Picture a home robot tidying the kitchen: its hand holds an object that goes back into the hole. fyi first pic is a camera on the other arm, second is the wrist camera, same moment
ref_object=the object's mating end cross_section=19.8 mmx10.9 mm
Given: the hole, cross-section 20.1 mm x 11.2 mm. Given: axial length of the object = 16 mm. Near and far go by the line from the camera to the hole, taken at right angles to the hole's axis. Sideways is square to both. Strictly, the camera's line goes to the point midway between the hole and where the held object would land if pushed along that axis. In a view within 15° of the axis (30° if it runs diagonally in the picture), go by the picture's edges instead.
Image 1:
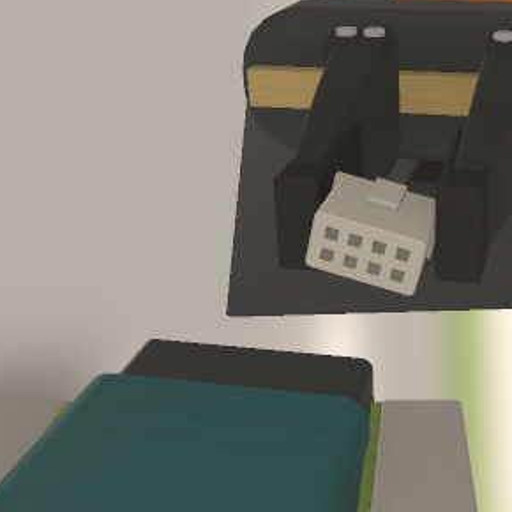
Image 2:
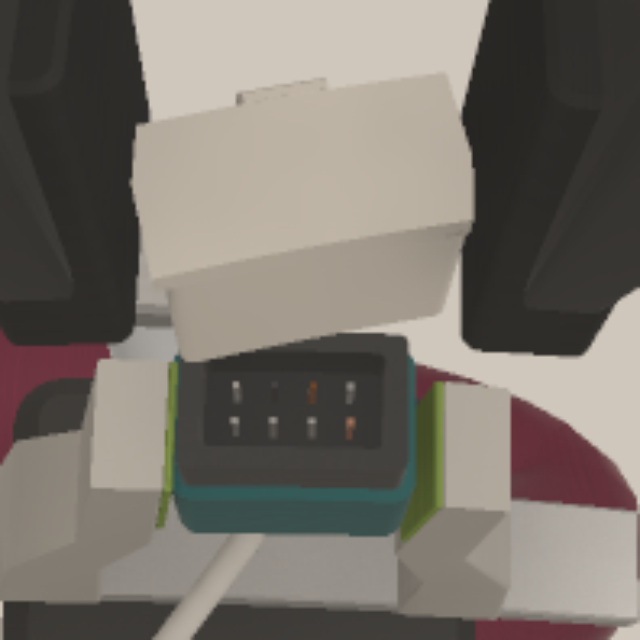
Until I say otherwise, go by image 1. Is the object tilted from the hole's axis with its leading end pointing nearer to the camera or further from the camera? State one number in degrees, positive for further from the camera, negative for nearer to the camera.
0
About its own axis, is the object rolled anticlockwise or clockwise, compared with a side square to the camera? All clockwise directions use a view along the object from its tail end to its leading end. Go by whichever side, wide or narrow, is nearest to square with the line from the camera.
clockwise
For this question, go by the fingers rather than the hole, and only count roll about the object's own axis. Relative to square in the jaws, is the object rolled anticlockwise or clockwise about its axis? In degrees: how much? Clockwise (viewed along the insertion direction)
anticlockwise, 14°
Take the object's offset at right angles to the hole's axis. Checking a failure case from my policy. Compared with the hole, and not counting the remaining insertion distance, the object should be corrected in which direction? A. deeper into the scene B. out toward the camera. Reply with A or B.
B
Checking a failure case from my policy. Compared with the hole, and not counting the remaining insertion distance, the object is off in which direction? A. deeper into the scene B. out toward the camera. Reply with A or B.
A
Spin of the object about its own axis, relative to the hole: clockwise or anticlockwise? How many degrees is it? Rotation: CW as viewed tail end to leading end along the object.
anticlockwise, 14°
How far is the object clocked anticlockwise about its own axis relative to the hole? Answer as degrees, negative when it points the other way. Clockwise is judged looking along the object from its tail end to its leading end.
14
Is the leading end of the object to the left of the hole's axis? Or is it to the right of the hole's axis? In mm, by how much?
right, 3 mm
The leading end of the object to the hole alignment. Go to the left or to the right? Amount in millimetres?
left, 3 mm
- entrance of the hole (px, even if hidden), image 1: (261, 412)
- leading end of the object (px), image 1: (364, 254)
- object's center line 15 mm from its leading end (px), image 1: (383, 215)
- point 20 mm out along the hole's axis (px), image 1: (317, 307)
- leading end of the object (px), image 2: (299, 274)
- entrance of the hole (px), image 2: (293, 398)
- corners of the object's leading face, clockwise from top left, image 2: (154, 239), (412, 190), (447, 315), (181, 367)
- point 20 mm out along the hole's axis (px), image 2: (294, 327)
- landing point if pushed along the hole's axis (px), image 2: (294, 455)
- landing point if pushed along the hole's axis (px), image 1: (262, 462)
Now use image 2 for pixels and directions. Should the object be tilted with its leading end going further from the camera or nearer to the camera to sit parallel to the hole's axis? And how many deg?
0°
